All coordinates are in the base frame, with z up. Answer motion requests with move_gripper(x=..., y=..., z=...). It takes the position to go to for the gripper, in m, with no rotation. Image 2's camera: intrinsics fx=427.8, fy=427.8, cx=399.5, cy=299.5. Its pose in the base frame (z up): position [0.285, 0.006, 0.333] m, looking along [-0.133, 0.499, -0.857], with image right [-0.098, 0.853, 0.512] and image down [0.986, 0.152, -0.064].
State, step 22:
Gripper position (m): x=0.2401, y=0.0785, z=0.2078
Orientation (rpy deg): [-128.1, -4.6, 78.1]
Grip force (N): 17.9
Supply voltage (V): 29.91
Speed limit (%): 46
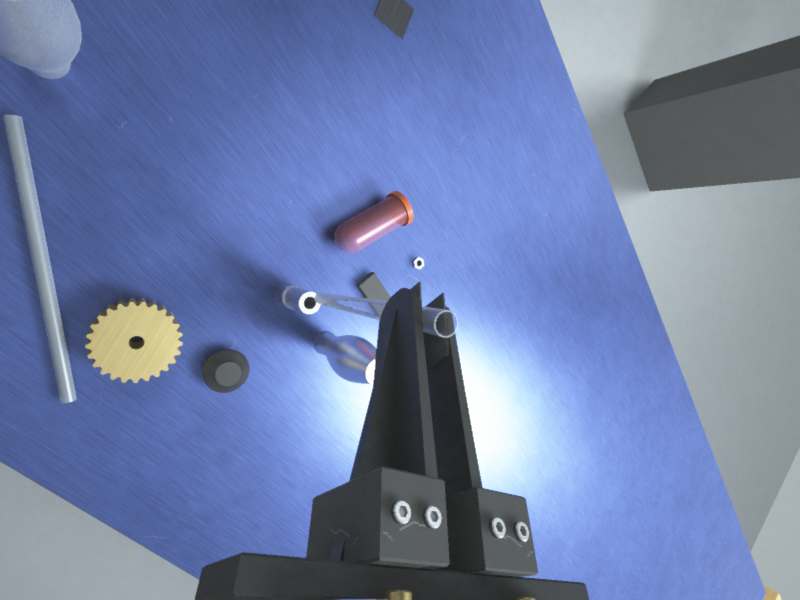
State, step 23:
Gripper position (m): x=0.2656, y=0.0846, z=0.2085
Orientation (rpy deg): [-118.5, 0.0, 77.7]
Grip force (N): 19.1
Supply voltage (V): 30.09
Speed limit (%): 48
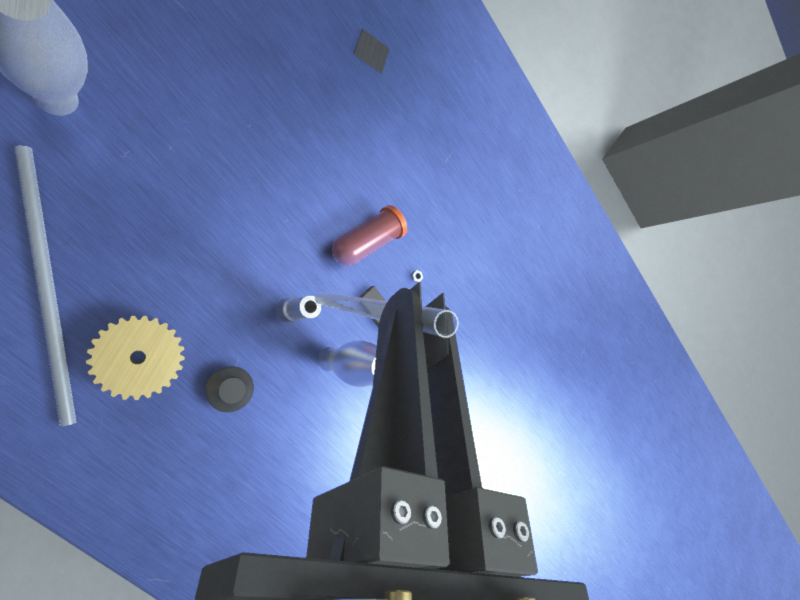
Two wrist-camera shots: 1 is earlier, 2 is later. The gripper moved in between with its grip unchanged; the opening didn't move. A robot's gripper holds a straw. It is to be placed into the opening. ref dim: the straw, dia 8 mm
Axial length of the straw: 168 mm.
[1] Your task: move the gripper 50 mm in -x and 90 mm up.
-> move_gripper(x=0.2156, y=0.0846, z=0.2985)

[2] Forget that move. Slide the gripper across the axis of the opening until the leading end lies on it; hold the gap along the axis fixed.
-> move_gripper(x=0.2708, y=0.0832, z=0.2085)

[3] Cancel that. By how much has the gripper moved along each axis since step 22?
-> x=0.0255, y=0.0061, z=0.0007
